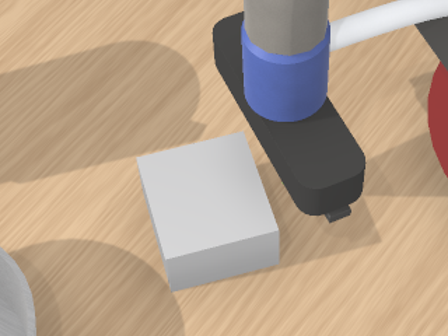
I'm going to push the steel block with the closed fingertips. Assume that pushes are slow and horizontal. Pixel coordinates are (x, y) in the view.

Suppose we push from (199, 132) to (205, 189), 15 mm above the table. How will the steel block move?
It slides along with almost no turn.
